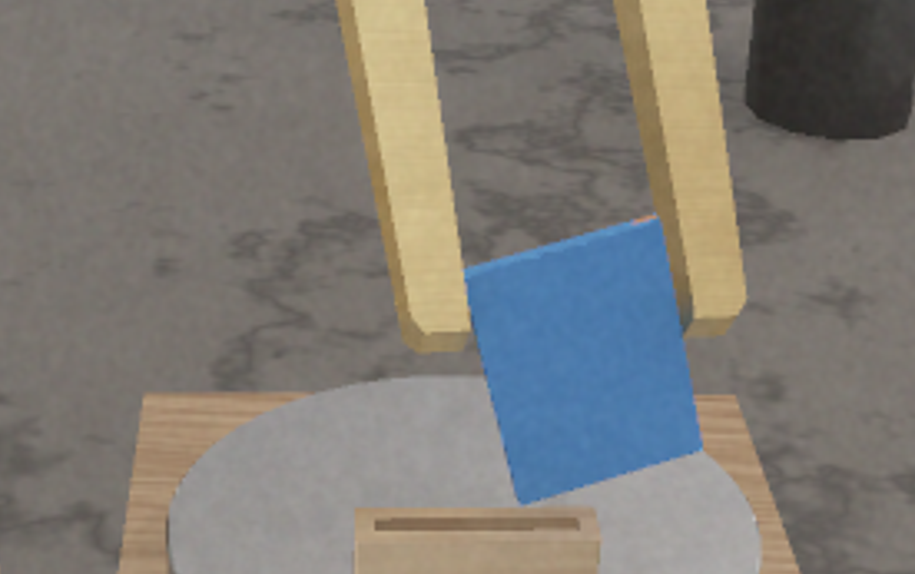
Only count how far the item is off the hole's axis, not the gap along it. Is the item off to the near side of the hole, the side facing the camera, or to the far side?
far

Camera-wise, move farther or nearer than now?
Nearer

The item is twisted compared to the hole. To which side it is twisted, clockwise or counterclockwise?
Counterclockwise

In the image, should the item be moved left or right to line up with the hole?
Left

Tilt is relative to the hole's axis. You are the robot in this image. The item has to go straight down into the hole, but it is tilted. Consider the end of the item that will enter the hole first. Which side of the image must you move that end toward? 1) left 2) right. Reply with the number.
1

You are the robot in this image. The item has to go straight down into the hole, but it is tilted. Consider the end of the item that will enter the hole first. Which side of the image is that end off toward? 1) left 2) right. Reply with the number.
2

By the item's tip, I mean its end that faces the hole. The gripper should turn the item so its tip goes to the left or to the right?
So the tip goes to the left.
